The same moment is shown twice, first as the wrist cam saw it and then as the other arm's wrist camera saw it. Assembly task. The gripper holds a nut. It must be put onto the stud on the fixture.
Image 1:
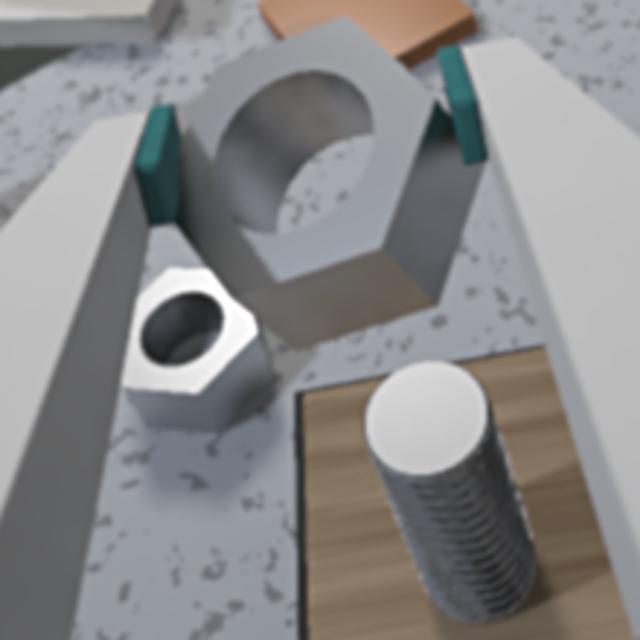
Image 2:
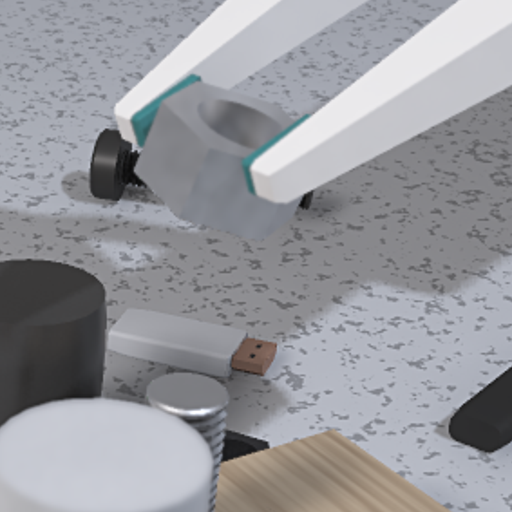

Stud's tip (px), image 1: (425, 416)
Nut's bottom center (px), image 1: (352, 211)
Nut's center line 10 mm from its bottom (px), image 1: (308, 166)
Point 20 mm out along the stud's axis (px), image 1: (388, 314)
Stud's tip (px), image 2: (187, 391)
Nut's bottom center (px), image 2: (213, 195)
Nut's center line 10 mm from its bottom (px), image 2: (236, 144)
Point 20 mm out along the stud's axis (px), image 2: (198, 294)
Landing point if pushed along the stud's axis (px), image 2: (190, 389)
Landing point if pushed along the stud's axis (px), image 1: (429, 423)
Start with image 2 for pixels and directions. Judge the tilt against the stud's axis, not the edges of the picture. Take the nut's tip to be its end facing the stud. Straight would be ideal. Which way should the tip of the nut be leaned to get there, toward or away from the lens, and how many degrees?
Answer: Toward the lens, 3°
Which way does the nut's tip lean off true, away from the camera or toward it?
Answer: Away
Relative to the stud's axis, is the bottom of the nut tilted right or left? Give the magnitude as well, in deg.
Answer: Left, 17°
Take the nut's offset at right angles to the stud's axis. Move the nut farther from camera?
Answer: No
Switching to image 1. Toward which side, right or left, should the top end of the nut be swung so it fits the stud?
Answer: right
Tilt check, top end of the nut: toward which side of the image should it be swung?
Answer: Right
